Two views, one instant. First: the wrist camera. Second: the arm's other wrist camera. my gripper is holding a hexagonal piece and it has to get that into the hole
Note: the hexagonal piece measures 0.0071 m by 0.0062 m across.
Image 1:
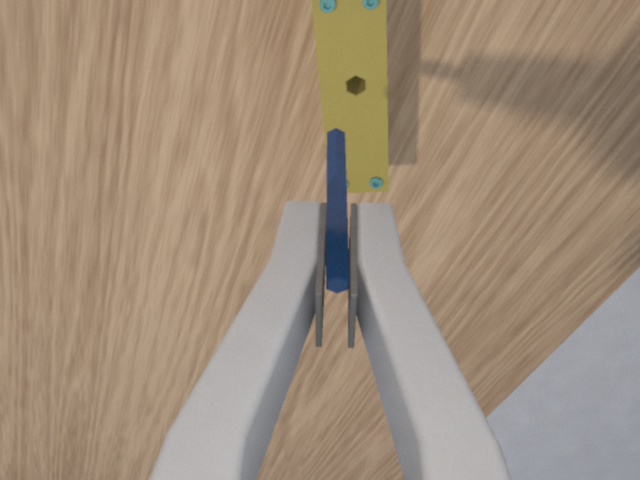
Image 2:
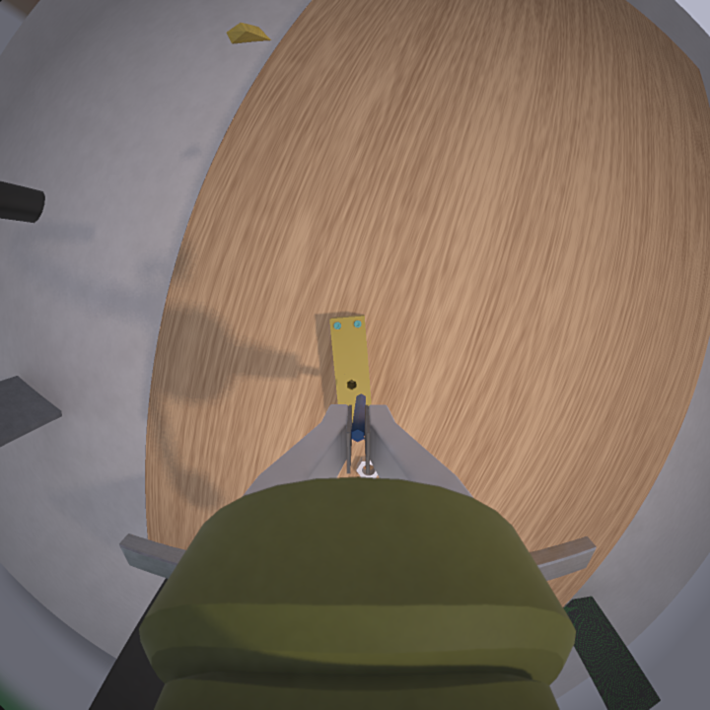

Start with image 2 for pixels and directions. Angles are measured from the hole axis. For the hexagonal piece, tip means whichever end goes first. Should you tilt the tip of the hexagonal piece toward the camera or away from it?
toward
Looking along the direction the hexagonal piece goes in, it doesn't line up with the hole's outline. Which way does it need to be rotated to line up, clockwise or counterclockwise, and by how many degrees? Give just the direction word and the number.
counterclockwise 5
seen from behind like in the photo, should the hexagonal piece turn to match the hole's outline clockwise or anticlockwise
anticlockwise
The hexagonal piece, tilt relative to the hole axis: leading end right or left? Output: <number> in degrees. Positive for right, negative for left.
2
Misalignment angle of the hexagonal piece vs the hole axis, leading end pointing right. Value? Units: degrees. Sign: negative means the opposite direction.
2
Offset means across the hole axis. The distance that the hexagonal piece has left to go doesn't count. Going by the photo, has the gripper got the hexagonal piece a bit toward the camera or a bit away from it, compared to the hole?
A bit toward the camera, 0.7 mm.
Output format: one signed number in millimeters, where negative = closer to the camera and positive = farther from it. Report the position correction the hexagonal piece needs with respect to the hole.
0.7
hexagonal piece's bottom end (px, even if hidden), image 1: [335, 135]
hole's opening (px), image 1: [356, 86]
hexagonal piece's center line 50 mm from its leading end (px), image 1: [337, 240]
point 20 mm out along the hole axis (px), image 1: [356, 112]
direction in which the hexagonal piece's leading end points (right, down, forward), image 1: [0.01, -0.71, 0.70]
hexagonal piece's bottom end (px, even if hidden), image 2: [361, 398]
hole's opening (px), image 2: [351, 384]
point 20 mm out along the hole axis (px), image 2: [350, 392]
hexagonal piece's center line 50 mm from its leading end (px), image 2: [358, 423]
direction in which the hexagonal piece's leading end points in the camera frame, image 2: [0.02, -0.11, 0.99]
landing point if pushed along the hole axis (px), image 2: [360, 384]
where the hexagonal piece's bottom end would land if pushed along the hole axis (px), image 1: [337, 87]
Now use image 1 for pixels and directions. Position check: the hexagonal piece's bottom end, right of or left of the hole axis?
left
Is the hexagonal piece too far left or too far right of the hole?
left
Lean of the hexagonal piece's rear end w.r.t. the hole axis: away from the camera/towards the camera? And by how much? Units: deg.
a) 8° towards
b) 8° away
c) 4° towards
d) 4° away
d
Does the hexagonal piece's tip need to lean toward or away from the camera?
It needs to lean away from the camera.
